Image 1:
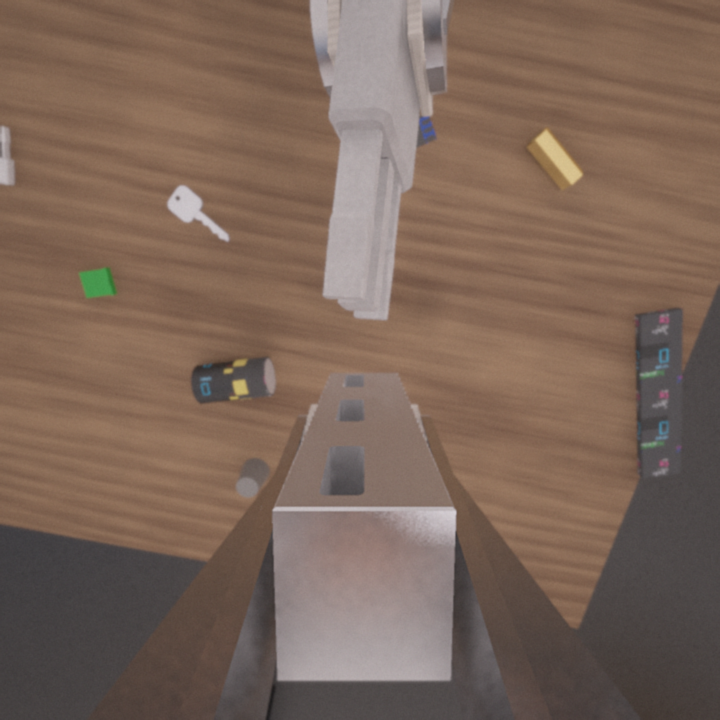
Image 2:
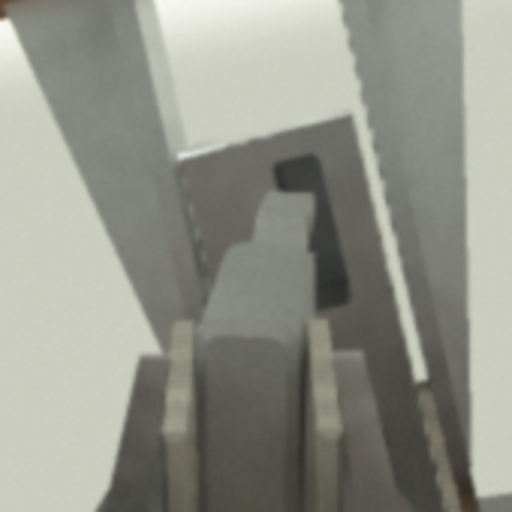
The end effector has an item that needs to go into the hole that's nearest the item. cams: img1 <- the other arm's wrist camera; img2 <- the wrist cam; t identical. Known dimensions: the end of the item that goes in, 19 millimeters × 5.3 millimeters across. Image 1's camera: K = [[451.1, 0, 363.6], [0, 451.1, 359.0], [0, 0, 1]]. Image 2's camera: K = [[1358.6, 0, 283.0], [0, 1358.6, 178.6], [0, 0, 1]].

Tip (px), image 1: (358, 309)
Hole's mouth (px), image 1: (344, 467)
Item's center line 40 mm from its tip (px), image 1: (387, 49)
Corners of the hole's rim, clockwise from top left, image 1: (329, 446), (364, 446), (364, 495), (318, 495)
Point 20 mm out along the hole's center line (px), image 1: (343, 338)
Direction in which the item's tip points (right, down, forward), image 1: [-0.11, 0.99, -0.06]
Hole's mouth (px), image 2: (312, 233)
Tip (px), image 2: (290, 266)
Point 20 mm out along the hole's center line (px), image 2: (310, 257)
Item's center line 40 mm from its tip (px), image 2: (247, 449)
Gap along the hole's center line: 0.024 m
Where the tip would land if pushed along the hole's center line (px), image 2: (295, 236)
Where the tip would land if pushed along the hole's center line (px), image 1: (358, 467)
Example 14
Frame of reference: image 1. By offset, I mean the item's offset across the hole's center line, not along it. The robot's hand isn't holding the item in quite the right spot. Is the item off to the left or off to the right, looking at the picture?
It's off to the right.
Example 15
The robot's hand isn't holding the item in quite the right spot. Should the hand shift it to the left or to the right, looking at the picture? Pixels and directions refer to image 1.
It should shift it to the left.
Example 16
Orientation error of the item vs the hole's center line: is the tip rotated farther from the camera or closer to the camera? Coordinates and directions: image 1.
Closer
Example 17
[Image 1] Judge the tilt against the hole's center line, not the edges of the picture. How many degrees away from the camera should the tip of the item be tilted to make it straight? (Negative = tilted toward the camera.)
11°
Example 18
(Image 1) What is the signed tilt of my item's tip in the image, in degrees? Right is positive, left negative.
-7°
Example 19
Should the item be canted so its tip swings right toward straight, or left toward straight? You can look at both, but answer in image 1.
Right
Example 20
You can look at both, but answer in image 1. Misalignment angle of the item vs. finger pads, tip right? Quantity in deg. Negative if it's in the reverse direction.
-7
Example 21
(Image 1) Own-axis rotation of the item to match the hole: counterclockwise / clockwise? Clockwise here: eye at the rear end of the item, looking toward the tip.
Counterclockwise
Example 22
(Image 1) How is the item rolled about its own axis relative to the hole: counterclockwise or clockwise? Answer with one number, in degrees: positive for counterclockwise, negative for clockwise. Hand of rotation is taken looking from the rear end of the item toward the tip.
-15
